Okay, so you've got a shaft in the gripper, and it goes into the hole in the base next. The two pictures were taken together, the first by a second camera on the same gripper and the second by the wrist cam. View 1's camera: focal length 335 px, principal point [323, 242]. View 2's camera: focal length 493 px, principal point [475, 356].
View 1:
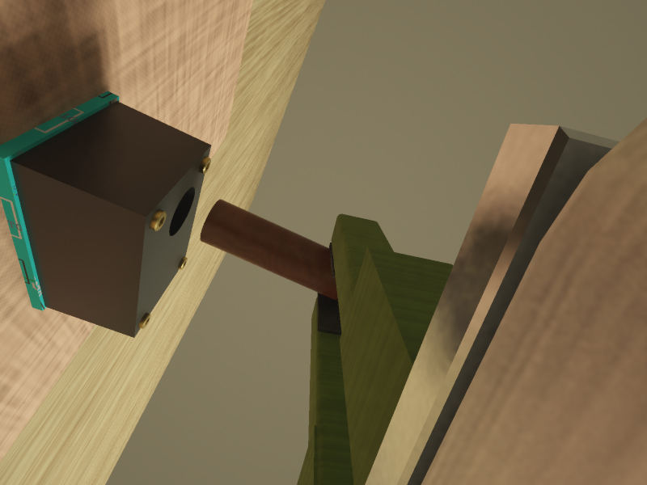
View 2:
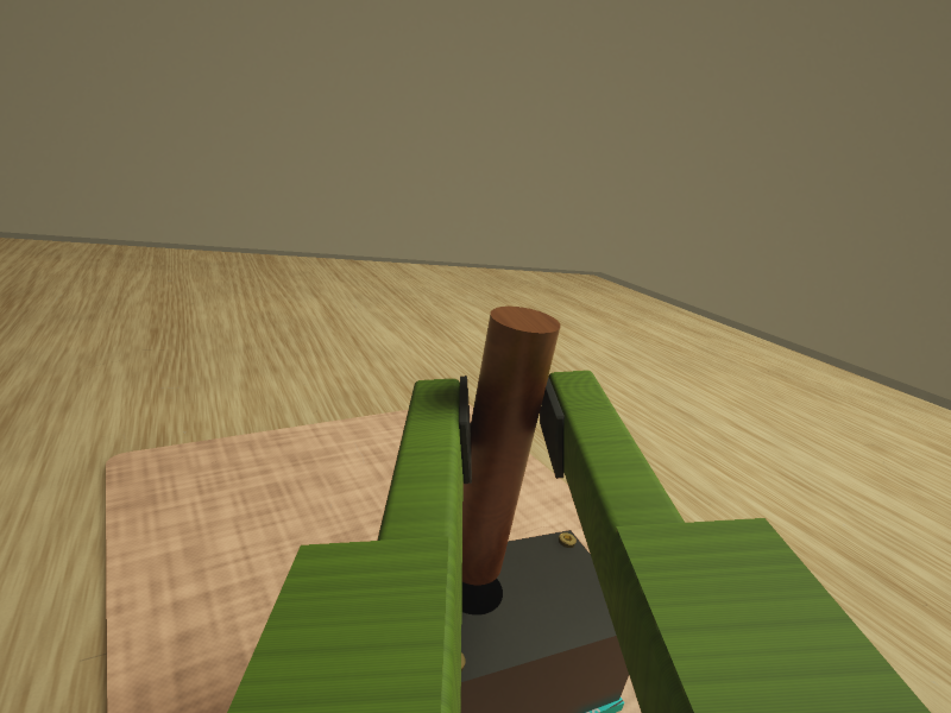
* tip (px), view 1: [211, 220]
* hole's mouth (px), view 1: [182, 211]
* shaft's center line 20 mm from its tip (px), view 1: [260, 242]
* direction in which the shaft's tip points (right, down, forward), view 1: [-0.90, -0.41, -0.10]
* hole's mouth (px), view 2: [472, 588]
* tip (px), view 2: [474, 561]
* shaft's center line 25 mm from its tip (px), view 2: [487, 499]
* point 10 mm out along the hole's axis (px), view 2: [477, 564]
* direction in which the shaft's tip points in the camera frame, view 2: [-0.15, 0.90, 0.41]
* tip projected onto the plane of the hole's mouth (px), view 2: [468, 587]
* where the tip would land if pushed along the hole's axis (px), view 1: [183, 208]
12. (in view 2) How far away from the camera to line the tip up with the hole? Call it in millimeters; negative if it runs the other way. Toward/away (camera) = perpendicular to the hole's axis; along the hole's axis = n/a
-0.1
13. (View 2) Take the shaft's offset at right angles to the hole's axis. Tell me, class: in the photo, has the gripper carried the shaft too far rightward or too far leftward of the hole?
It has carried it too far leftward.
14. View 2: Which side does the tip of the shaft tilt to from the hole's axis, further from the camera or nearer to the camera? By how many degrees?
4.0° further
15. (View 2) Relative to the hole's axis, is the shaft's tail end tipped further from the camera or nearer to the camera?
nearer
